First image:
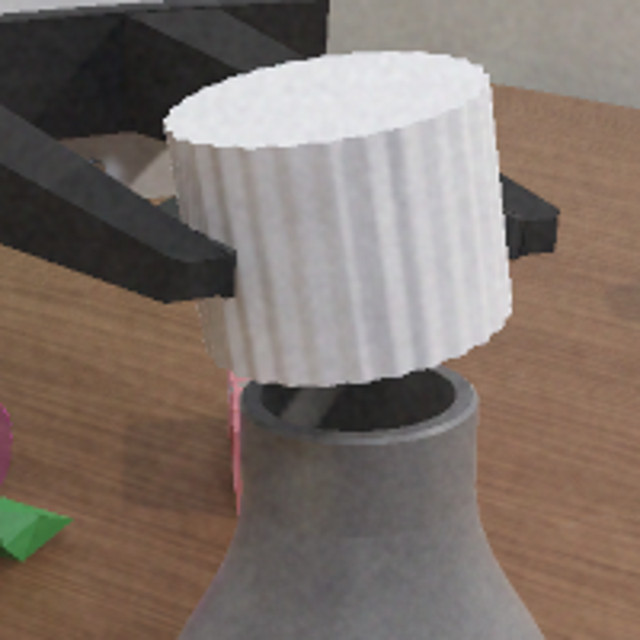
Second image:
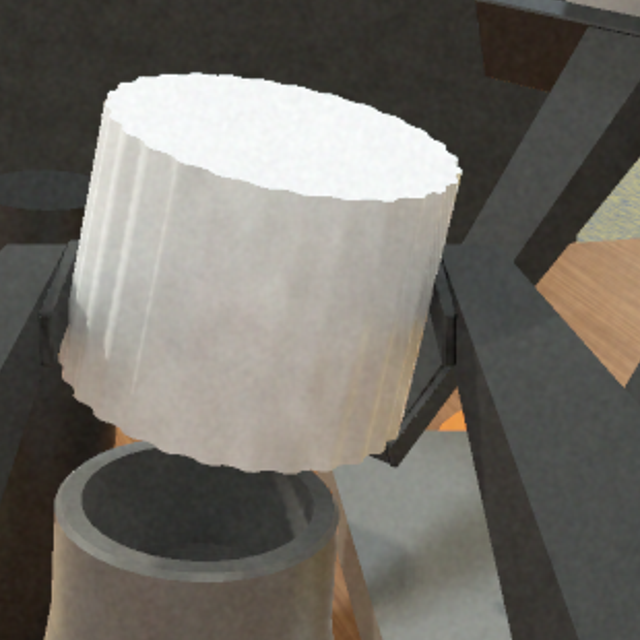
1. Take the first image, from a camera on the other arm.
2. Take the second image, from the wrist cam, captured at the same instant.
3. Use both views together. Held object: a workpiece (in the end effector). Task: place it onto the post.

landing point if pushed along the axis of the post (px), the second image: (225, 481)
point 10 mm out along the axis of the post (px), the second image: (203, 409)
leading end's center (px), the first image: (357, 319)
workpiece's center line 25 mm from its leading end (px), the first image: (328, 119)
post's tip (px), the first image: (358, 392)

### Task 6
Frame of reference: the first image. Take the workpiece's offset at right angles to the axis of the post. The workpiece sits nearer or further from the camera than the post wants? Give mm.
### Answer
Nearer, 5.0 mm.

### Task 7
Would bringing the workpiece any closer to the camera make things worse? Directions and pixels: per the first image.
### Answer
Yes
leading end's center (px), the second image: (231, 381)

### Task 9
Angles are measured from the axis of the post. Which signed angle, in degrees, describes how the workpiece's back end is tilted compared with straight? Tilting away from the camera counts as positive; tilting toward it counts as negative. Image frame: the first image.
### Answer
-3°

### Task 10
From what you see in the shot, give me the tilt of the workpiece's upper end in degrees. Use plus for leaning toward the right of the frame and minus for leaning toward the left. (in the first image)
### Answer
-7°

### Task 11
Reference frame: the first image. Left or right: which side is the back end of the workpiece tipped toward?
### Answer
Left
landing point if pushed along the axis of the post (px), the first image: (357, 408)
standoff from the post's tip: 11.4 mm
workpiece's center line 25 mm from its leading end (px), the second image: (278, 157)
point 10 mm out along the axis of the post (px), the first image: (357, 316)
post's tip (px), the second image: (198, 499)

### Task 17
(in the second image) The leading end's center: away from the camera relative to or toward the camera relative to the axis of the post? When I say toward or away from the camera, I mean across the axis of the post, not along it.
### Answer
away

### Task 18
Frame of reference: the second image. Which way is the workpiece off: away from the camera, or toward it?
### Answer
away
